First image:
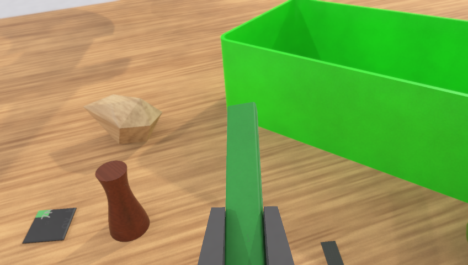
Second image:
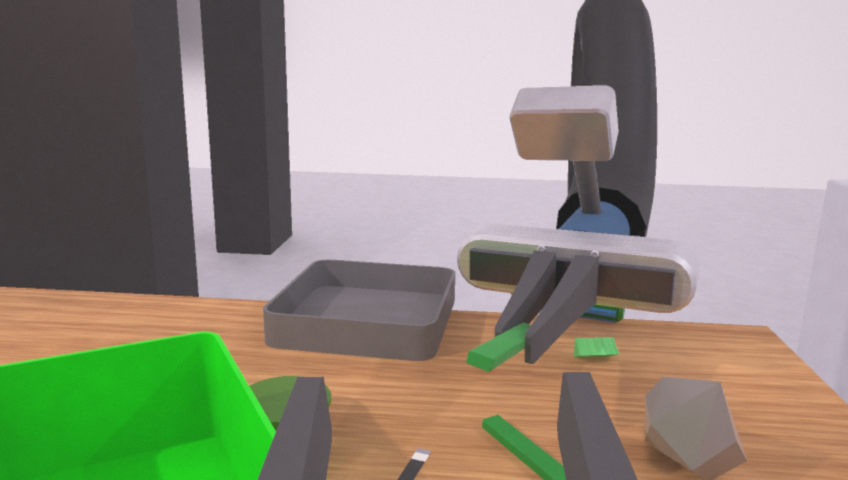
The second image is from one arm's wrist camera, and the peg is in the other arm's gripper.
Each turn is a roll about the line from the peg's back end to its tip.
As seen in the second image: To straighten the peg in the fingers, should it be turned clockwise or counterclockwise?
Counterclockwise
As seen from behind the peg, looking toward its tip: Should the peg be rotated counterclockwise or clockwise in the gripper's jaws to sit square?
Clockwise
